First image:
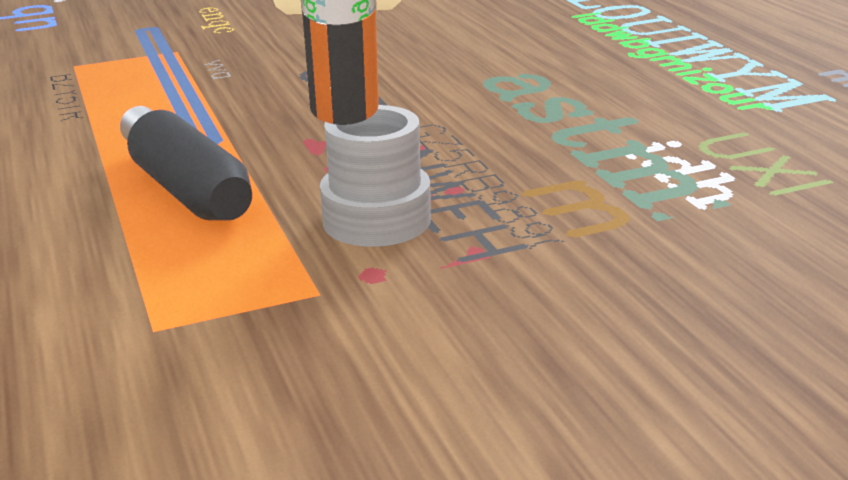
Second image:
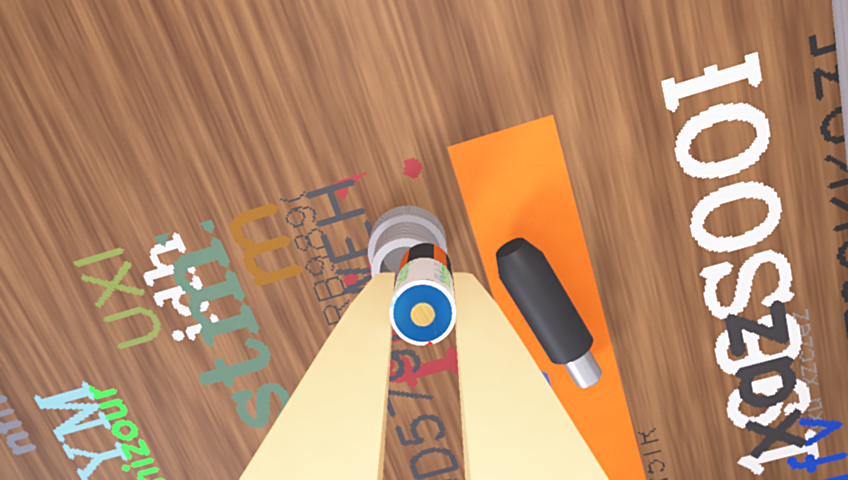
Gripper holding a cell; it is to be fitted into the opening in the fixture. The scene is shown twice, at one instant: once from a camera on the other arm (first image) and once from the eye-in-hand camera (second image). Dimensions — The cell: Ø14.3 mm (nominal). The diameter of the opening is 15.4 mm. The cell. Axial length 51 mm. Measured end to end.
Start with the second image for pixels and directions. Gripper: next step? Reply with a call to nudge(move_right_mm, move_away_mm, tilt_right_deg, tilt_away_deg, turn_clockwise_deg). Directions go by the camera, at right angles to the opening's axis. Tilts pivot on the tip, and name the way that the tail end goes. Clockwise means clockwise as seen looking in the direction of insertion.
nudge(-5.4, 3.4, 1, 12, 0)

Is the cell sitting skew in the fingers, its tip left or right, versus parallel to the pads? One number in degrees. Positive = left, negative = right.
-1
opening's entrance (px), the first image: (371, 122)
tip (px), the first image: (344, 106)
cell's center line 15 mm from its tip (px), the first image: (340, 43)
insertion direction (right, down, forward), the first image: [0.02, 0.88, 0.48]
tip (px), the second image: (425, 267)
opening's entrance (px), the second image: (406, 271)
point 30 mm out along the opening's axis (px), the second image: (403, 318)
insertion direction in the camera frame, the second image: [0.00, -0.36, 0.93]
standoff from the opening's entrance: 5 mm
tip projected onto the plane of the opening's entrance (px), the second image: (425, 260)
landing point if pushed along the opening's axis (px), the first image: (345, 129)

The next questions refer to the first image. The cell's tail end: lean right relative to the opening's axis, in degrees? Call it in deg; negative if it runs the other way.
+1
